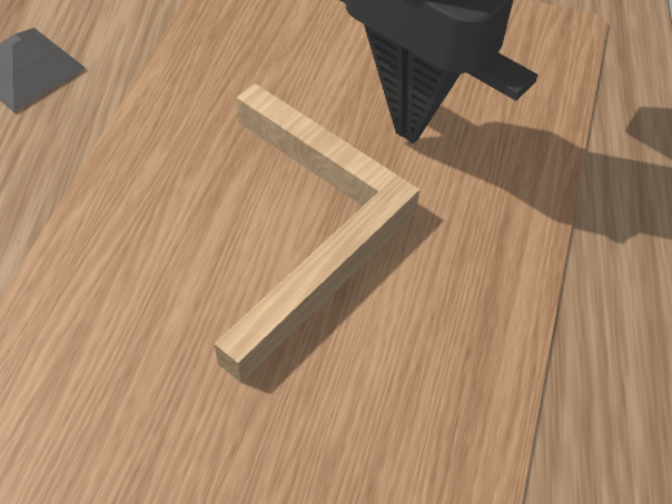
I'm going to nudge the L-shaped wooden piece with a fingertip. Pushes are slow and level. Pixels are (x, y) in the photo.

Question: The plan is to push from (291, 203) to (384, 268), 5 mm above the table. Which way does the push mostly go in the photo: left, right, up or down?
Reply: right

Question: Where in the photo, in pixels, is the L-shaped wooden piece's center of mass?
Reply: (318, 215)

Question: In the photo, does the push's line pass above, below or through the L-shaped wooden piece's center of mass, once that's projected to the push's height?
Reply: Through it

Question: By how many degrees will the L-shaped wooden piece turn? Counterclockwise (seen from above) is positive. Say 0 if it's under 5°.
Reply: 0
